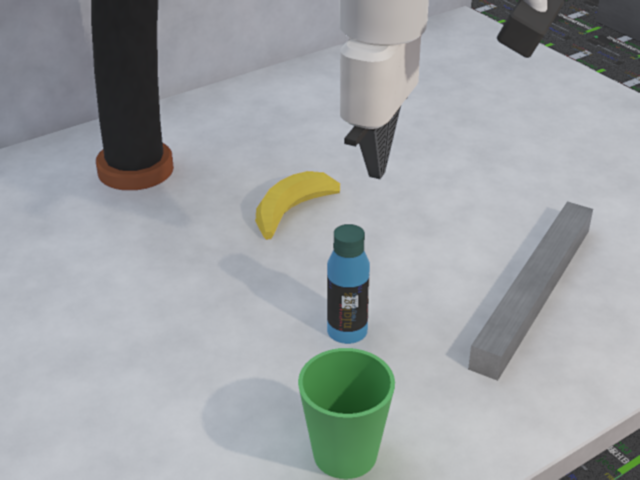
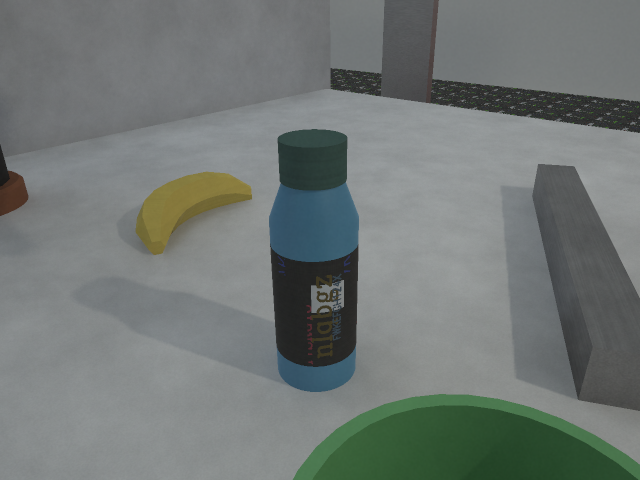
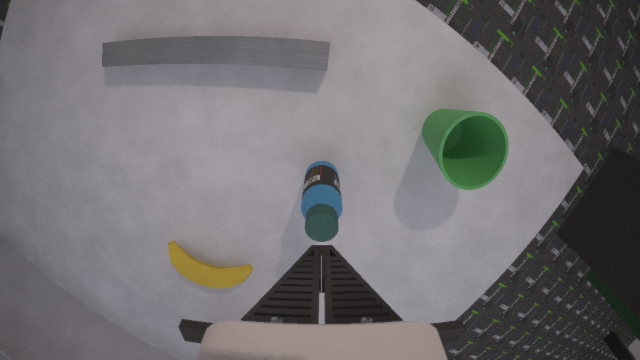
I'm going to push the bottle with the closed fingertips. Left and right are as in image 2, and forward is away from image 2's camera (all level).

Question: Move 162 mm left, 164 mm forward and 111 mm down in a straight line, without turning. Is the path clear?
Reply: Yes.
